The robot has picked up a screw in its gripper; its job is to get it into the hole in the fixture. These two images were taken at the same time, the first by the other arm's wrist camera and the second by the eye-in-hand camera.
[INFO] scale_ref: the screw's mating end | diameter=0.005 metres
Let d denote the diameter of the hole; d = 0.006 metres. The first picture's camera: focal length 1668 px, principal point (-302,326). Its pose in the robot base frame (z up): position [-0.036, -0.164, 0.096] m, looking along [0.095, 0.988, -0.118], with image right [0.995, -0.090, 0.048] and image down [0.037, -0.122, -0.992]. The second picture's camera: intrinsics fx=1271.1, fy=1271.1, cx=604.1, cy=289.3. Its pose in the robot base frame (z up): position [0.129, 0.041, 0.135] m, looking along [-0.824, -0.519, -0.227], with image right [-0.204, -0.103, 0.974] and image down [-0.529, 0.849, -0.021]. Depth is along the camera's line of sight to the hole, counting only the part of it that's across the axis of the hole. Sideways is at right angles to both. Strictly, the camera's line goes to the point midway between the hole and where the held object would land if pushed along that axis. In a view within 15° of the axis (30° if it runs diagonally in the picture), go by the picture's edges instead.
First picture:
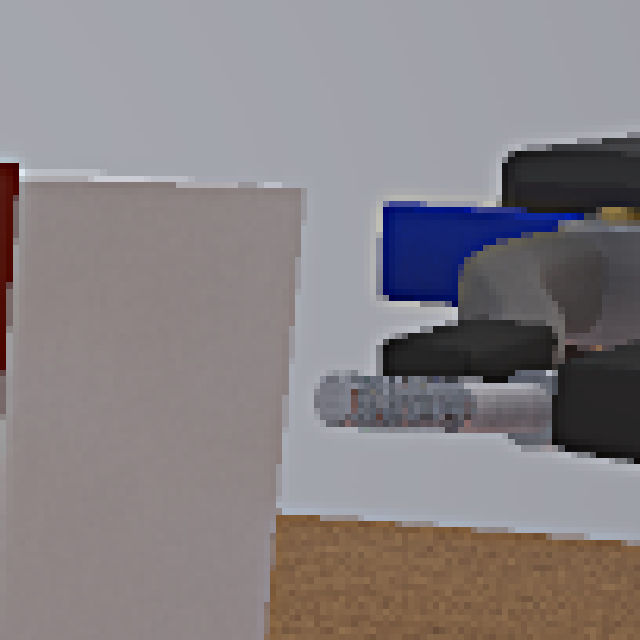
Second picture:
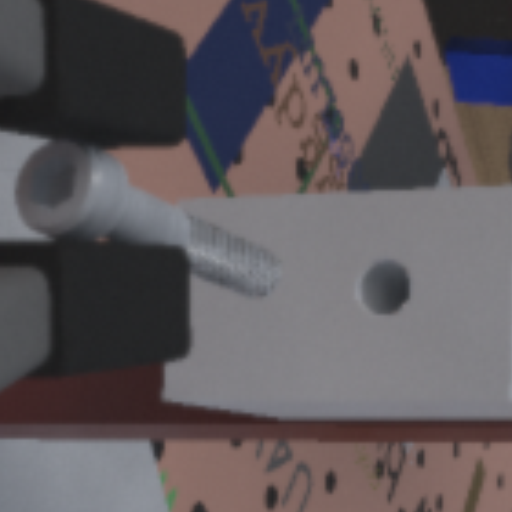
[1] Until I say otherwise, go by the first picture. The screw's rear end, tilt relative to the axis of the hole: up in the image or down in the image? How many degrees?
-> down, 4°
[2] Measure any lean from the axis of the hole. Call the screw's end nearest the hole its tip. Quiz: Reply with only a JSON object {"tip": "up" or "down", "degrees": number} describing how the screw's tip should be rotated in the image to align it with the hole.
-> {"tip": "down", "degrees": 4}
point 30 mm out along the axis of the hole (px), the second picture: (250,230)
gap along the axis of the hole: 20 mm
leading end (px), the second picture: (259,275)
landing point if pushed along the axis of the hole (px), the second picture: (348,307)
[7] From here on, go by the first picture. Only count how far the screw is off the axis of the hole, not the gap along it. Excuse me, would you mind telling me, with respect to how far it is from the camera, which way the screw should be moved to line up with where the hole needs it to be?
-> Nearer the camera
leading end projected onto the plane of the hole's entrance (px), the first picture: (162,408)
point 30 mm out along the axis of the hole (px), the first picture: (431,356)
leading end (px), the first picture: (333,400)
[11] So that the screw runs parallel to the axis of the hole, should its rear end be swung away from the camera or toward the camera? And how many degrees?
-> away, 3°
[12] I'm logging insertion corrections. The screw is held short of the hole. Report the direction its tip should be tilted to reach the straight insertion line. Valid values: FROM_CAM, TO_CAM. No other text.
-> TO_CAM
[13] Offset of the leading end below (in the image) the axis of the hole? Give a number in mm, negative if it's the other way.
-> 4
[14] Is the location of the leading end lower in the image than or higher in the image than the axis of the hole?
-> lower
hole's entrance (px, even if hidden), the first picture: (184,363)
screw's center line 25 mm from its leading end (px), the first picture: (528,408)
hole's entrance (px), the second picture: (383,288)
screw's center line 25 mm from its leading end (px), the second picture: (89,199)
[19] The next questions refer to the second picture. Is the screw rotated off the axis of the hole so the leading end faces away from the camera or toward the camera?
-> toward
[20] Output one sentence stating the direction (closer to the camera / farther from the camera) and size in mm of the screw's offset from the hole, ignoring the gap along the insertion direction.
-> The screw is 3 mm farther from the camera.
